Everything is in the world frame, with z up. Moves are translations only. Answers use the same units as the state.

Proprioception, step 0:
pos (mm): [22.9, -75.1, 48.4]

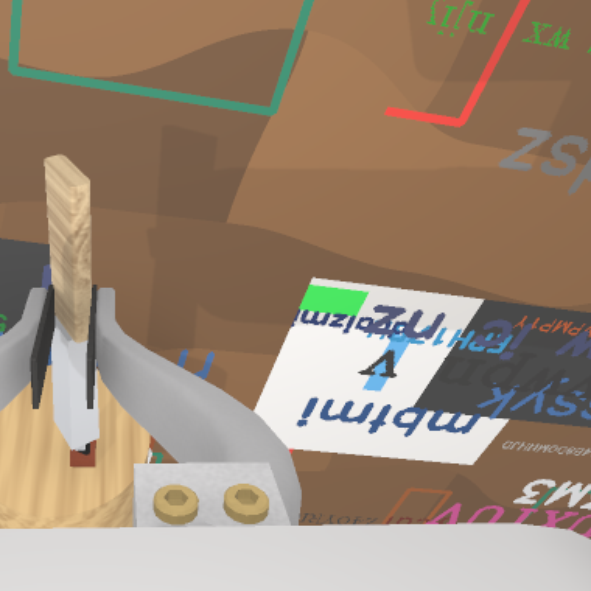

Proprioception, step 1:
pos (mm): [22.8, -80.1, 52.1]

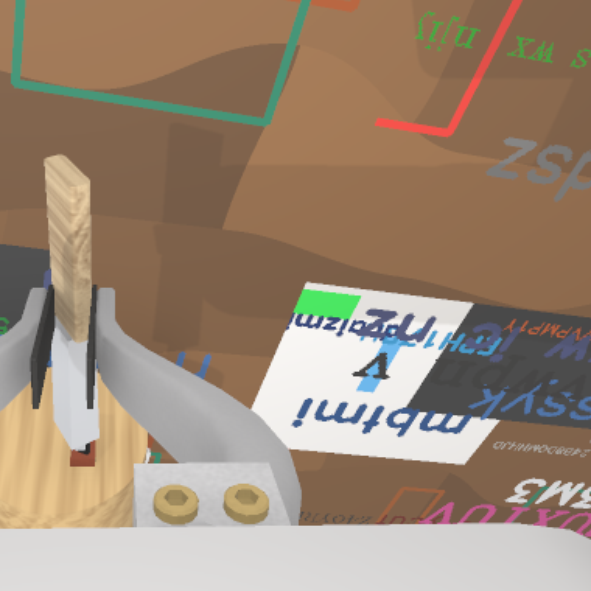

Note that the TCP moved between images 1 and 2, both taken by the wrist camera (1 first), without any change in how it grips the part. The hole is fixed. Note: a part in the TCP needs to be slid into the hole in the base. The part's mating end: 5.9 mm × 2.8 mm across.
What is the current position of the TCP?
[22.8, -80.1, 52.1]
